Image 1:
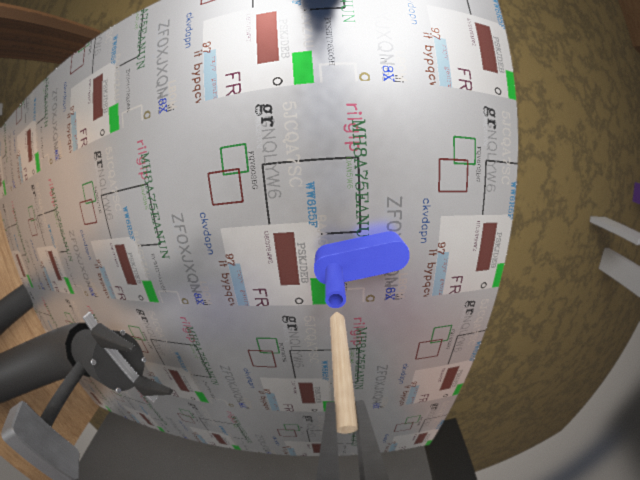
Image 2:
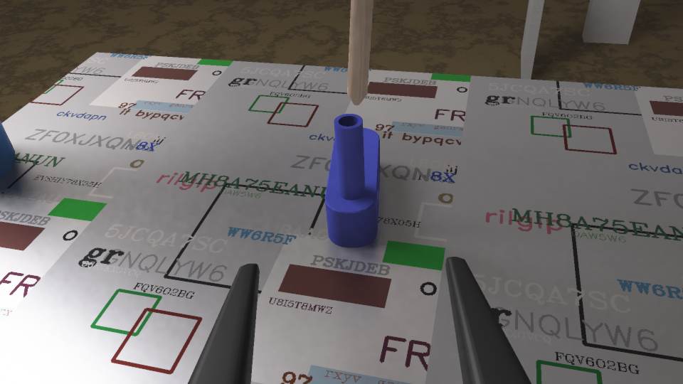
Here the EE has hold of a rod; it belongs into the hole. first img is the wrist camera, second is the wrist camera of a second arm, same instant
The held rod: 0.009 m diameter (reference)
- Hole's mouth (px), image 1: [335, 299]
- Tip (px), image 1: [336, 313]
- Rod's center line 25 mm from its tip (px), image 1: [339, 343]
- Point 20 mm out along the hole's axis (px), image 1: [336, 318]
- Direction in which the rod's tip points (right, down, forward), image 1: [0.00, -0.43, 0.90]
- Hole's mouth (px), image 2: [348, 121]
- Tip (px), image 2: [356, 103]
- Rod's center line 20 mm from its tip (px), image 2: [358, 62]
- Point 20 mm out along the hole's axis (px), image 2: [346, 81]
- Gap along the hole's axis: 9 mm
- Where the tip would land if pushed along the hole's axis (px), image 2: [357, 121]
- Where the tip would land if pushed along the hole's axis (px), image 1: [336, 305]
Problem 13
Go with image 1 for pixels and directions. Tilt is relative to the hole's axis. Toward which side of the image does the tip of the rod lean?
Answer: Left
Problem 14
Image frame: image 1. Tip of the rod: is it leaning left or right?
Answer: Left.
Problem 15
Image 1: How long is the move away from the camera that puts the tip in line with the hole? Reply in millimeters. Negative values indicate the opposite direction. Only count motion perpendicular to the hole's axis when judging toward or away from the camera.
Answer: -4
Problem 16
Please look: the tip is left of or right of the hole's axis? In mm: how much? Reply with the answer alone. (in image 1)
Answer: 0 mm
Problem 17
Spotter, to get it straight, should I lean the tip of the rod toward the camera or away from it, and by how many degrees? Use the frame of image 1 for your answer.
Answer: Away from the camera, 5°
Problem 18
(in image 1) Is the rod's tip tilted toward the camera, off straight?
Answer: Yes.
